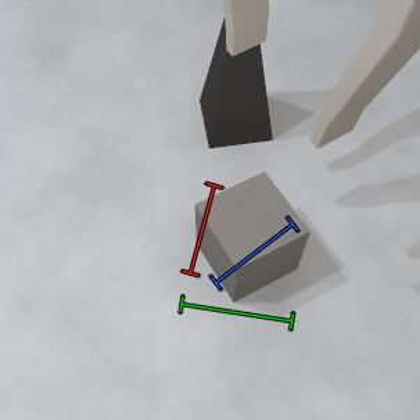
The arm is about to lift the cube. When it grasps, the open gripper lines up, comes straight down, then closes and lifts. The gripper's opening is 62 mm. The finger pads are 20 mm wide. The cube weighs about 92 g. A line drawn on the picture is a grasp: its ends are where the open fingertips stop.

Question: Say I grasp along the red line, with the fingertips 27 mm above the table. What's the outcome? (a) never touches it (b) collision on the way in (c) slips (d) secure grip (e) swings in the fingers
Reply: c
